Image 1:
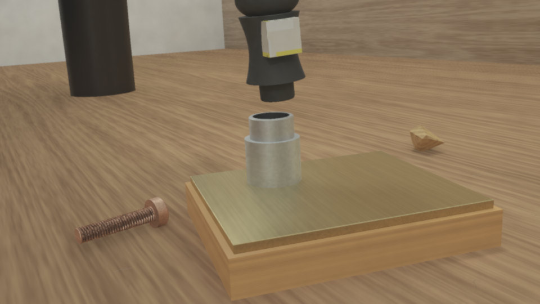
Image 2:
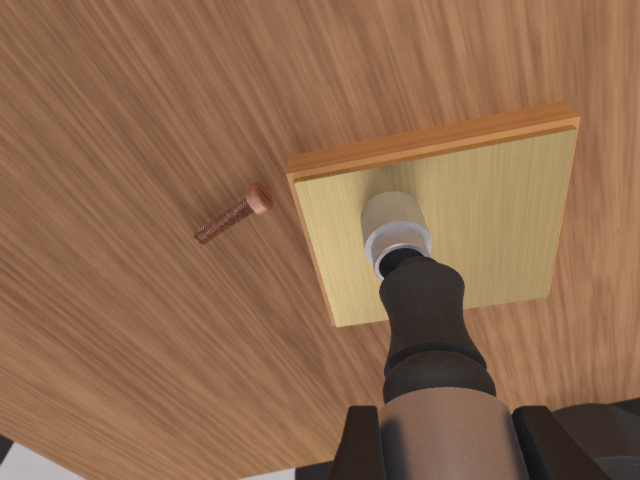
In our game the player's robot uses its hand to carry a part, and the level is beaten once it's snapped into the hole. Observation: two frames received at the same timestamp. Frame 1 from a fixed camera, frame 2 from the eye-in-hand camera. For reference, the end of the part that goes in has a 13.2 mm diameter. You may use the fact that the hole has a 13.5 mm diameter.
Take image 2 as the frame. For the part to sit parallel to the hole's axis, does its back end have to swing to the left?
no
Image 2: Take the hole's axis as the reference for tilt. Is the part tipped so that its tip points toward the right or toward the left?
Its tip points toward the right.
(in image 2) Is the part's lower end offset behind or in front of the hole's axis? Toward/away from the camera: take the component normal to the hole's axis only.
in front
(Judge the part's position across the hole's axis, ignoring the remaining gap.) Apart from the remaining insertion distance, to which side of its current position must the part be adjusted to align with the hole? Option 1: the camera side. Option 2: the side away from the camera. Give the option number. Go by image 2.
2
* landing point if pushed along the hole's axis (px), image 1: (278, 113)
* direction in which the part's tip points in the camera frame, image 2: [0.06, -0.66, 0.75]
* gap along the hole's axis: 5.9 mm
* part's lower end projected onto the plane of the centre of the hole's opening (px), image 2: (414, 258)
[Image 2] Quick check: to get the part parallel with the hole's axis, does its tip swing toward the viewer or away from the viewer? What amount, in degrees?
away, 2°
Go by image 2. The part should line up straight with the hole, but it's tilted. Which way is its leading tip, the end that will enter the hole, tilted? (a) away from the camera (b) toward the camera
b
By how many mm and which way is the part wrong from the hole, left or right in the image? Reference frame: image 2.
3.9 mm right
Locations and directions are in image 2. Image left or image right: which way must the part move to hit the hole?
Image left
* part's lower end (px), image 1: (277, 98)
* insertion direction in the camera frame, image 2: [0.00, -0.62, 0.79]
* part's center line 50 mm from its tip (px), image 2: (448, 458)
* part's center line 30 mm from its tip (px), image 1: (269, 17)
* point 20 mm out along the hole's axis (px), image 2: (414, 317)
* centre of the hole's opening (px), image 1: (271, 115)
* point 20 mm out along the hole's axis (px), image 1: (268, 62)
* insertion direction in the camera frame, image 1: [0.05, 0.97, 0.24]
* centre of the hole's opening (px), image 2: (402, 266)
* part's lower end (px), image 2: (418, 272)
